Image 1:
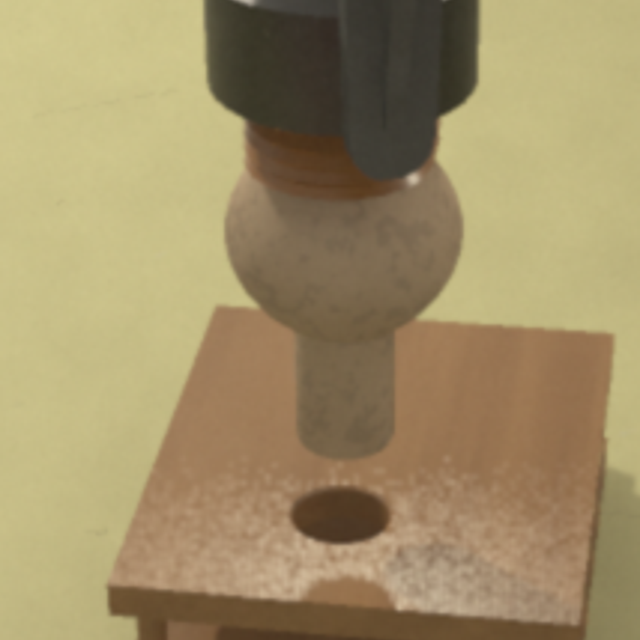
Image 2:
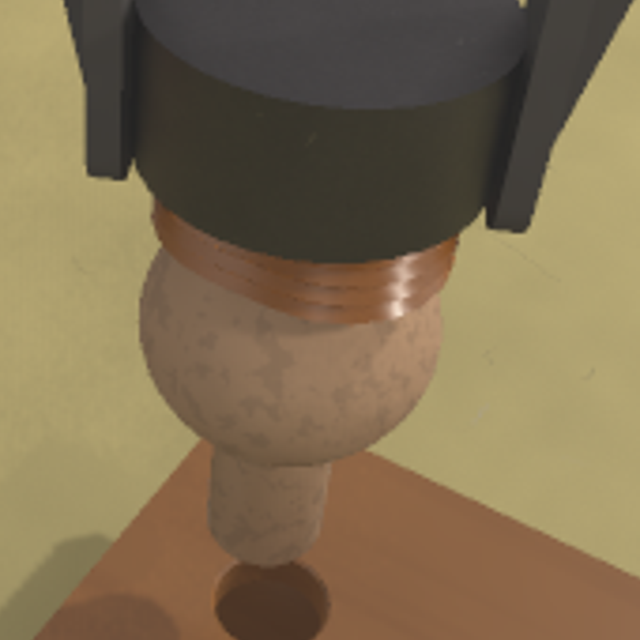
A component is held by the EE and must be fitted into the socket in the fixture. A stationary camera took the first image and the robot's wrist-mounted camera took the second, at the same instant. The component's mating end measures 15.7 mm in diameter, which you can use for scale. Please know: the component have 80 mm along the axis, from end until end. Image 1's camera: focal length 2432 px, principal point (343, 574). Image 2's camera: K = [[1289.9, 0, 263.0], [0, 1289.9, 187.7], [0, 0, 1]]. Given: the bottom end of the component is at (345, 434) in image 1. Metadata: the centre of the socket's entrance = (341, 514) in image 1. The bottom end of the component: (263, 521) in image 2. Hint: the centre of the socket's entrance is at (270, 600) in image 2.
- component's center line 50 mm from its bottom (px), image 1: (343, 152)
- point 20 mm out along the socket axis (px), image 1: (340, 412)
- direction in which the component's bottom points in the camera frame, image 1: [0.01, 0.81, 0.59]
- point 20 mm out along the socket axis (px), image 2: (284, 509)
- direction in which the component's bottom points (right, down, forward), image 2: [-0.09, 0.80, 0.59]
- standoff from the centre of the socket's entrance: 17.3 mm
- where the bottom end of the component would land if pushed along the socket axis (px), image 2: (253, 598)
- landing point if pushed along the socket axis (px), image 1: (346, 522)

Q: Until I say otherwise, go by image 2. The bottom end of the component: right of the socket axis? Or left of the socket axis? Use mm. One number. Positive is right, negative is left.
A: -2.5

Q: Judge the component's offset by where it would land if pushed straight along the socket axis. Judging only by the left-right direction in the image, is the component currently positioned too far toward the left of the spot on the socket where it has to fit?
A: Yes

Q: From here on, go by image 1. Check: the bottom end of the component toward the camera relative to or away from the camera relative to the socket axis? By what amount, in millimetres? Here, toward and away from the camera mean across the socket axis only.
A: toward, 2.4 mm

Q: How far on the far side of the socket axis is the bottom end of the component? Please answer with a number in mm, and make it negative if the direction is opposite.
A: -2.4
